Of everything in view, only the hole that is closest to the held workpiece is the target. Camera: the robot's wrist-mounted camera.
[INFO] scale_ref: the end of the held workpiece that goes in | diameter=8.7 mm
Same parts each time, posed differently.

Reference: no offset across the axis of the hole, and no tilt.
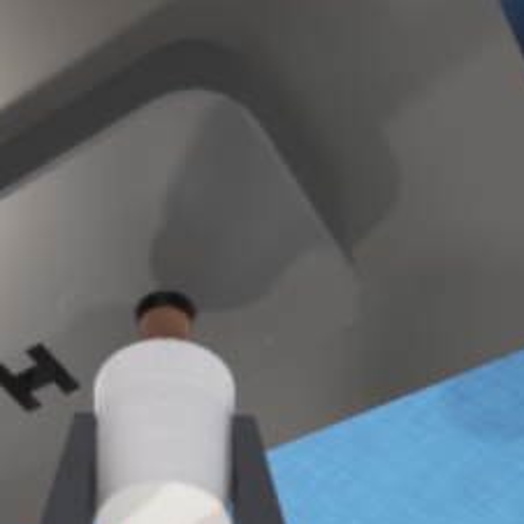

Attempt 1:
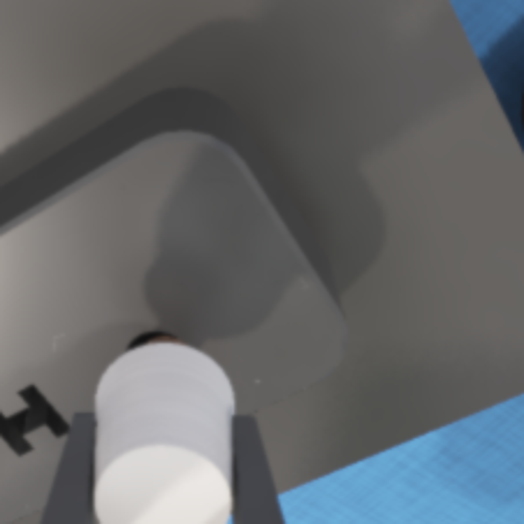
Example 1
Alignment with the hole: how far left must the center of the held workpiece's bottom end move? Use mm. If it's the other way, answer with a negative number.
1.7
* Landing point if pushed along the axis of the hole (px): (165, 355)

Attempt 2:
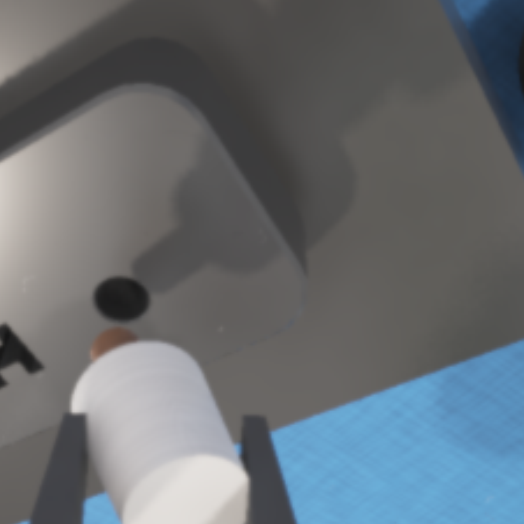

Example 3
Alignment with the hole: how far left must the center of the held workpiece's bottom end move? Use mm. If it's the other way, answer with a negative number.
0.4
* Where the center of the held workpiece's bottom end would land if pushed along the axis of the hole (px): (122, 306)
